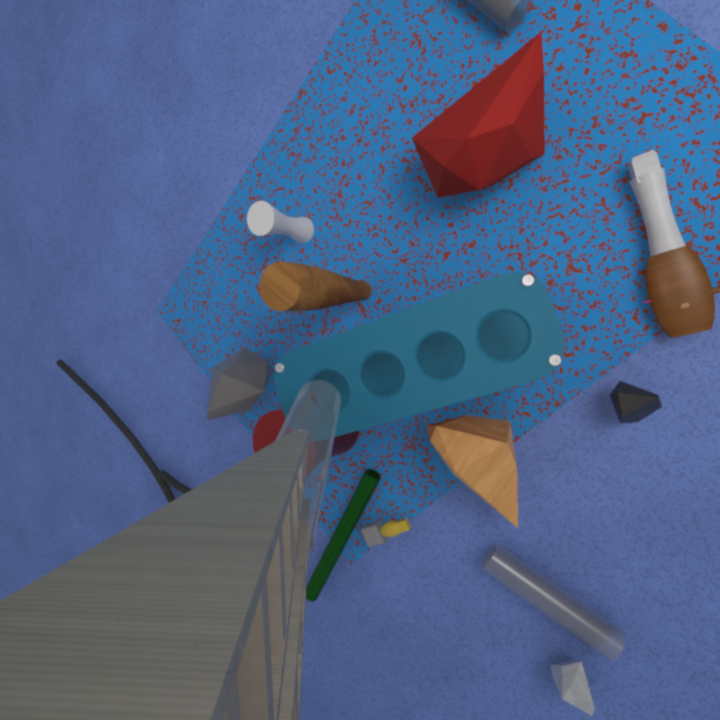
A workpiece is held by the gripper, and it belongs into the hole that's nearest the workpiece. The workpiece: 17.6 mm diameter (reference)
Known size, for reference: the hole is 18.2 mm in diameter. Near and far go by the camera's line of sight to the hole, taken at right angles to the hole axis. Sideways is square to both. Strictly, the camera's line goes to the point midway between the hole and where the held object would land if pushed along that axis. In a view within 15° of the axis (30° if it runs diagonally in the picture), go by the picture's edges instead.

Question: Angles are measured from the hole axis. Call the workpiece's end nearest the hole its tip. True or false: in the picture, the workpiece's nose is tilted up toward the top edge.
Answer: True
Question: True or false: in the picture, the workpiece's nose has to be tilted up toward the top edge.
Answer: False
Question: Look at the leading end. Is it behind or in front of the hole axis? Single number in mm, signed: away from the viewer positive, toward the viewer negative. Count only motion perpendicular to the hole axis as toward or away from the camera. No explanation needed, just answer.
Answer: -1.0
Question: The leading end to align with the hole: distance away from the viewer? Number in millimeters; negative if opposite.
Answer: 1.0
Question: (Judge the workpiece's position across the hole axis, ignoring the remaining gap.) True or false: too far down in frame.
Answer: True
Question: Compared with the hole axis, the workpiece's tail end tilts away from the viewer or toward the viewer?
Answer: toward
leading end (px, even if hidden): (319, 399)
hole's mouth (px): (327, 391)
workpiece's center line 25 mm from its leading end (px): (310, 426)
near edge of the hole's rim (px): (345, 384)
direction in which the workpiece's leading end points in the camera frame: [0.03, -0.28, 0.96]
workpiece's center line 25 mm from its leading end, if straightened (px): (291, 412)
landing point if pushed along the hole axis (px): (331, 394)
